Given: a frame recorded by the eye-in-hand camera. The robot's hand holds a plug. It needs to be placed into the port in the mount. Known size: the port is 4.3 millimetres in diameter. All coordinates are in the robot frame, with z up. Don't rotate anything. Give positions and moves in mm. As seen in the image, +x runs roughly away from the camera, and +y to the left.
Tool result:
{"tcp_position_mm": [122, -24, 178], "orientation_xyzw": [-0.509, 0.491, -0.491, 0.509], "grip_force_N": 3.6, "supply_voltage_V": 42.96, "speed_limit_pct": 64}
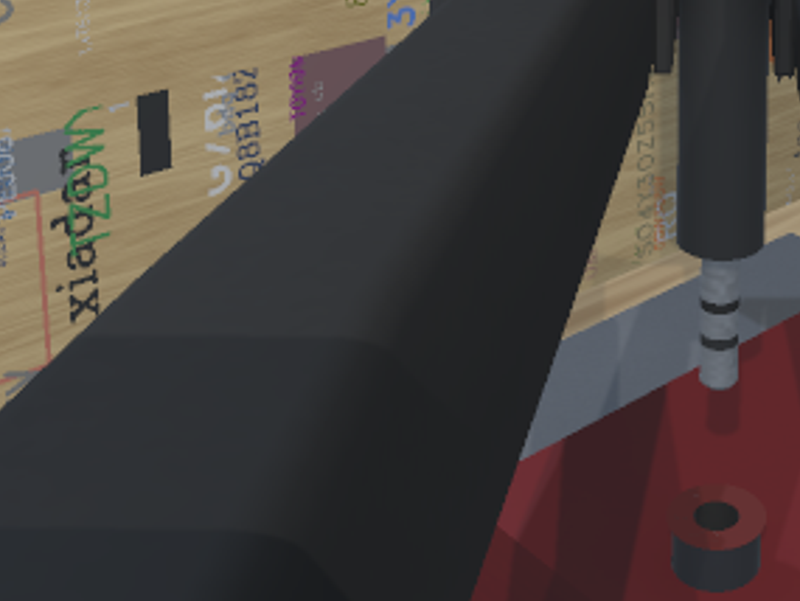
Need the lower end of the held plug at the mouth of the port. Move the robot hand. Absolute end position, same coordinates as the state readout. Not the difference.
[121, -24, 165]
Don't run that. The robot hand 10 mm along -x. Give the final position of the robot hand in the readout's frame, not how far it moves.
[112, -24, 178]
